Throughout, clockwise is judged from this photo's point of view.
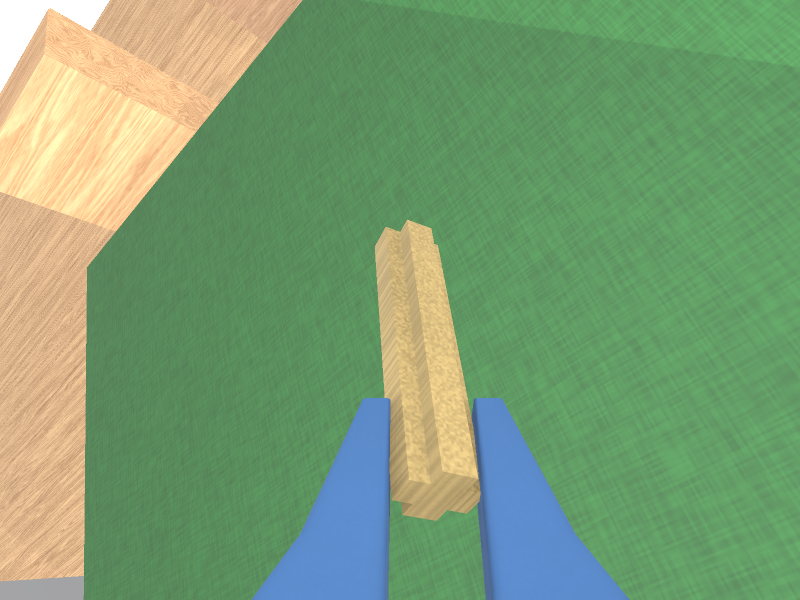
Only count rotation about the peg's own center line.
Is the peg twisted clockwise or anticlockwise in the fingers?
clockwise
